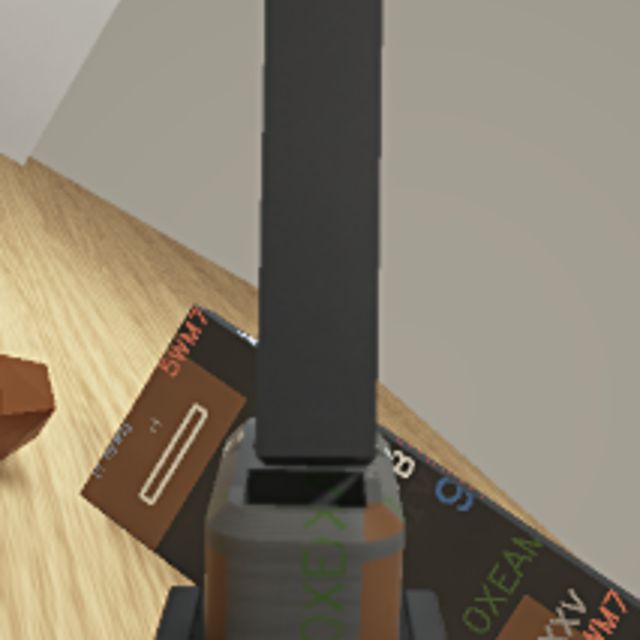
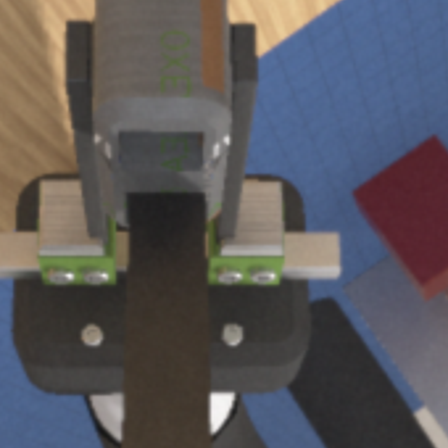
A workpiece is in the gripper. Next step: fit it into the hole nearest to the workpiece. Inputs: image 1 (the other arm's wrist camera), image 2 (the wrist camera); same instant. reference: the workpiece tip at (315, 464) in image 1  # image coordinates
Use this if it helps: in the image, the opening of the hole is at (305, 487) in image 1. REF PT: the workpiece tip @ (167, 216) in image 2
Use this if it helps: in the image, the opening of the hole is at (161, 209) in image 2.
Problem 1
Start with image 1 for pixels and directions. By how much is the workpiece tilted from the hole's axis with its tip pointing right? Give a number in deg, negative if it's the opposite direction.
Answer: 1

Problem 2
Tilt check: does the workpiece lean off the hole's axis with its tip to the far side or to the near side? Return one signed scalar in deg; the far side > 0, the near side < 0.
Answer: -19

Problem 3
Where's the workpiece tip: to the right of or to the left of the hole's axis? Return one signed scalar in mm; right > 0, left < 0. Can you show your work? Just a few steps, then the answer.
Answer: Tip at (315, 464), hole at (305, 487)
Gap along the axis ≈ 2.1 mm
Pushed straight in, it lands at (315, 482)
Its miss has a component of 9.3 px right
Scale that way ≈ 8.99 px/mm
Offset = 9.3 / 8.99 = 1.0 mm
Final answer: 1.0
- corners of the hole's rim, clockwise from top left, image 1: (248, 468), (363, 471), (367, 507), (241, 504)
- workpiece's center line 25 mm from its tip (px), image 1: (319, 244)
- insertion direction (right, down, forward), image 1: [-0.05, 0.97, 0.23]
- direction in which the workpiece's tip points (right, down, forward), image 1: [-0.01, 1.00, -0.09]
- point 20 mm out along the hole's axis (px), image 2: (162, 315)
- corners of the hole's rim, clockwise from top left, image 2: (123, 192), (200, 193), (197, 224), (125, 224)
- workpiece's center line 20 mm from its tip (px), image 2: (167, 305)
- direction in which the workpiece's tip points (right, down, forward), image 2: [-0.03, -0.80, 0.60]
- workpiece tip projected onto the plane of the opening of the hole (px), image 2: (167, 205)
